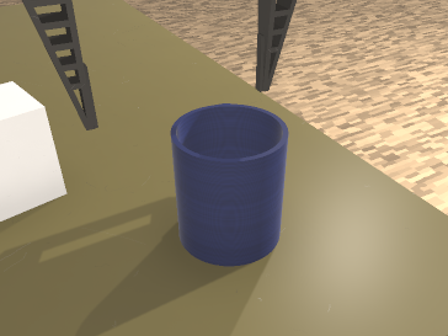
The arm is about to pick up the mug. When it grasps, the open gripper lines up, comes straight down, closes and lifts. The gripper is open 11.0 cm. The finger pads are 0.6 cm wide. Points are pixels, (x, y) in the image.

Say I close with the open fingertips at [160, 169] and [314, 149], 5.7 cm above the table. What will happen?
It's held firmly, and lifts cleanly.
